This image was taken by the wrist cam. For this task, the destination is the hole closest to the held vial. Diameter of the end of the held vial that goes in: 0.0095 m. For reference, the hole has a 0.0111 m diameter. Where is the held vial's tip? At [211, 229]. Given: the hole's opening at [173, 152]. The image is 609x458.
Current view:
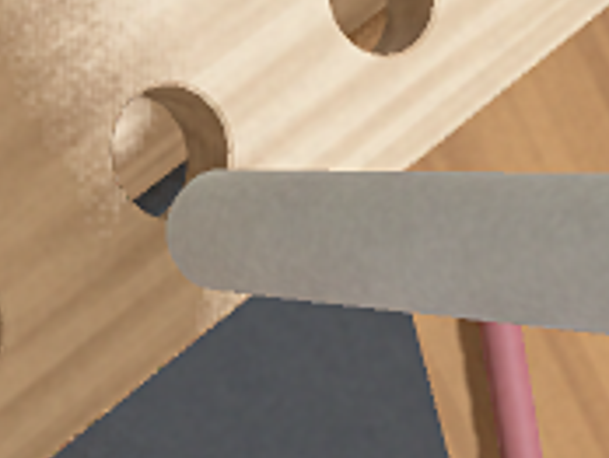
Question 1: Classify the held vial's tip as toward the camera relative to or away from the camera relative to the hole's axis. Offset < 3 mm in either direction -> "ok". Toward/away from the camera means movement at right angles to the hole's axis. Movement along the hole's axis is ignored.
ok
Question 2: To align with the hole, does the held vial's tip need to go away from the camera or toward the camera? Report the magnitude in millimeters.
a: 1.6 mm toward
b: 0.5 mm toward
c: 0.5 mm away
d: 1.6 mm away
d
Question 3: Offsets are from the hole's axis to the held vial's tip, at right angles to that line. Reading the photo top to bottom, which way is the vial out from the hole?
Toward the bottom
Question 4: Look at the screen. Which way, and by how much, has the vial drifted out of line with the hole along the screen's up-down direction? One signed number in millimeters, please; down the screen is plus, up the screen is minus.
+6.5 mm
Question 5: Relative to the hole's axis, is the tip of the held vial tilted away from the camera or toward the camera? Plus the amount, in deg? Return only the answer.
toward, 2.4°
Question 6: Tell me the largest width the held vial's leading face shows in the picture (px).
108 px
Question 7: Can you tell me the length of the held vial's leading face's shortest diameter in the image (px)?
89 px
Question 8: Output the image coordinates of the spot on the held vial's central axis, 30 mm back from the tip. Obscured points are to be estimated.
[502, 247]
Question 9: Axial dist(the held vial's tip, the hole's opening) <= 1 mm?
no
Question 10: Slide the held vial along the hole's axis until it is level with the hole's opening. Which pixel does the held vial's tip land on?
[165, 233]
